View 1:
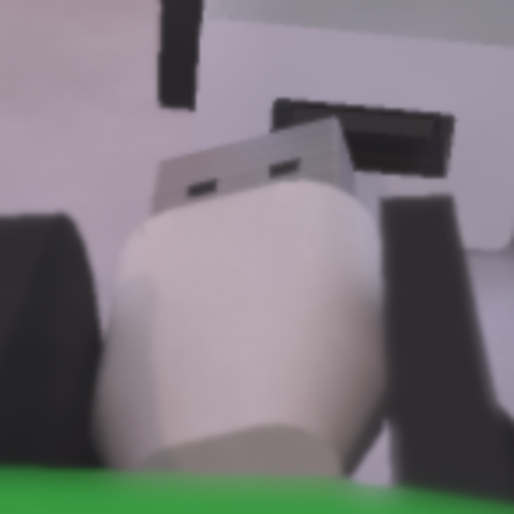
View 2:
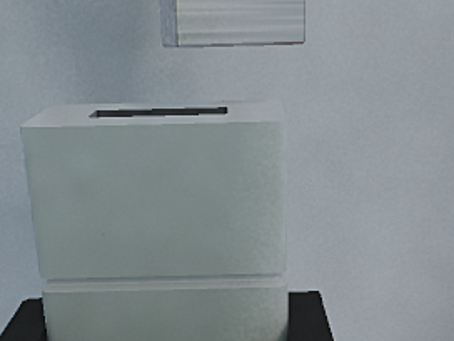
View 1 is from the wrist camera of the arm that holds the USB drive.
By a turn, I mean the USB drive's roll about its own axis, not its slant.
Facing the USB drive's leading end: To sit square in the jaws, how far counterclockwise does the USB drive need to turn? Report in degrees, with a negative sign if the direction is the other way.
12.4
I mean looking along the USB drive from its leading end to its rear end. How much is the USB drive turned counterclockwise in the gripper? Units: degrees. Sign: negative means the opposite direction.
-12.4
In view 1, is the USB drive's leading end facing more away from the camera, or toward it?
Away
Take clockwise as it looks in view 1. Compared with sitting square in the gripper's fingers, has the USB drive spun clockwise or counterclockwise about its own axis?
Counterclockwise
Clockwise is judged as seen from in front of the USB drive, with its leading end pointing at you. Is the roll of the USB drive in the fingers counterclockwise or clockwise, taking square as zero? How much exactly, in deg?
12.4° clockwise
